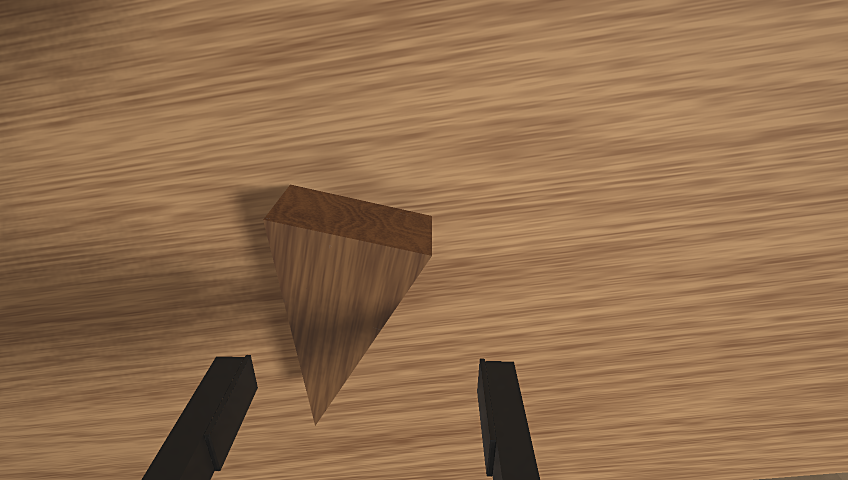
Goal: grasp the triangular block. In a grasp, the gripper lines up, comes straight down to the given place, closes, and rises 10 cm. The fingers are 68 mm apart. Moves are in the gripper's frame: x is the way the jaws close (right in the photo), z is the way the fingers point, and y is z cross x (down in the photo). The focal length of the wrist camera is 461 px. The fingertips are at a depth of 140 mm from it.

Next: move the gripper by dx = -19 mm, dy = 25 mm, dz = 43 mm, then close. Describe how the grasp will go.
It's held firmly, and lifts cleanly.
